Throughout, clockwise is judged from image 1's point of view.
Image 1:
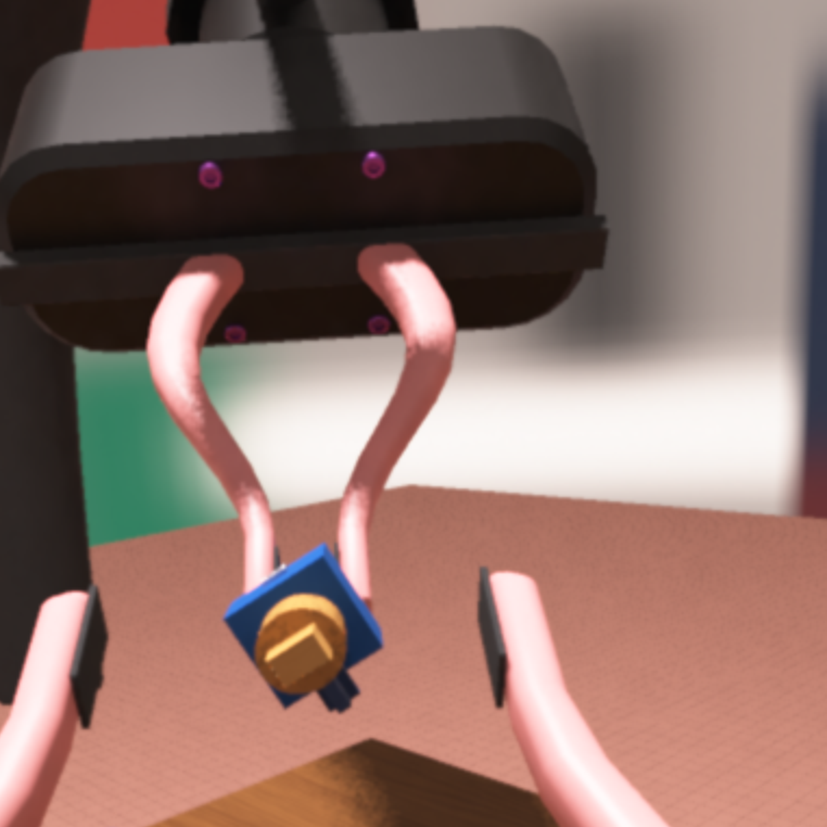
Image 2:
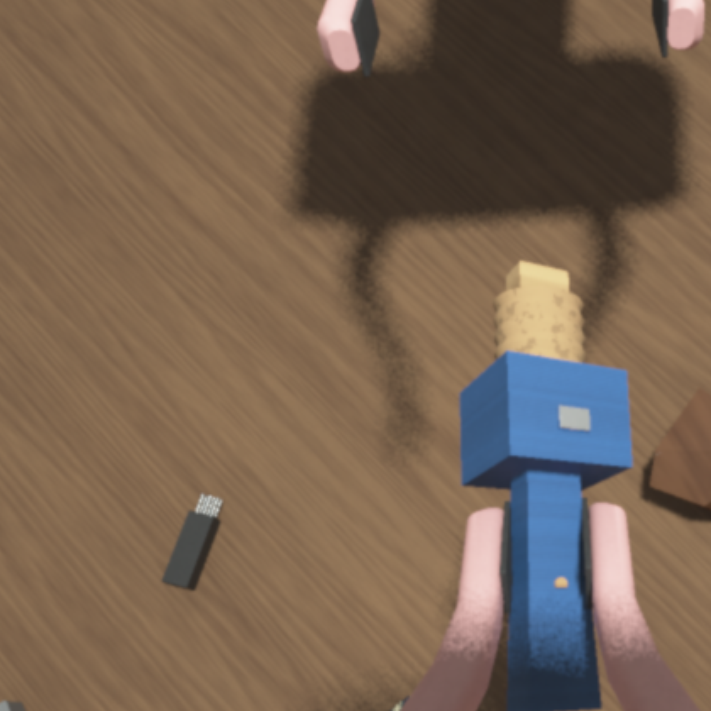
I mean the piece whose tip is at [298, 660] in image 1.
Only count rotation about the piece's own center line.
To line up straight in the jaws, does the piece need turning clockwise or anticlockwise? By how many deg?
Clockwise, 29°
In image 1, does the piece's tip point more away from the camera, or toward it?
Toward
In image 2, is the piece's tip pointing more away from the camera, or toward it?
Away
